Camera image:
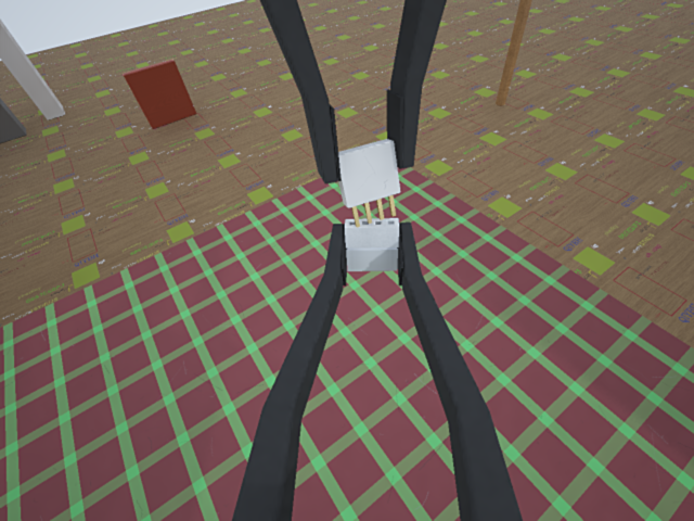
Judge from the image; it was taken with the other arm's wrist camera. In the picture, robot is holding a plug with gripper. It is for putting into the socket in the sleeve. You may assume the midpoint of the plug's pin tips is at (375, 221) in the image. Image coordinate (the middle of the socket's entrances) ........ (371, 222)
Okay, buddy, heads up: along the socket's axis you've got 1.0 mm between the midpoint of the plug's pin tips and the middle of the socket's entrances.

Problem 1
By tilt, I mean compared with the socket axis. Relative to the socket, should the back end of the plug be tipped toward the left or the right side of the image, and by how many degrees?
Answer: Toward the right side, 9 degrees
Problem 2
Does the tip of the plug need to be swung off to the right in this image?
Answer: No.
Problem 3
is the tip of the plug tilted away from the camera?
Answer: no
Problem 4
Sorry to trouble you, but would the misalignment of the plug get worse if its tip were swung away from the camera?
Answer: No
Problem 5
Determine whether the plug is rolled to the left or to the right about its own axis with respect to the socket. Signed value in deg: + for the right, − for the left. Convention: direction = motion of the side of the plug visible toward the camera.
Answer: 21
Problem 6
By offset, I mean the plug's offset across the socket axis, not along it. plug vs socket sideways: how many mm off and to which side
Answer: 1.7 mm, right
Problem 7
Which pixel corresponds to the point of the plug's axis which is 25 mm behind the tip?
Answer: (364, 157)
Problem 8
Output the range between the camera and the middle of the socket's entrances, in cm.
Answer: 13.9 cm
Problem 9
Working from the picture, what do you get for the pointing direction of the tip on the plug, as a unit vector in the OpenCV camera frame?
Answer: [0.20, 0.85, 0.48]
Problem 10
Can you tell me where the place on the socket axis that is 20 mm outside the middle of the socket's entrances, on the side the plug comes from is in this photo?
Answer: (371, 175)
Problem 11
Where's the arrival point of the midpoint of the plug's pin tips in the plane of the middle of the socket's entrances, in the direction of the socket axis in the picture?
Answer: (375, 223)
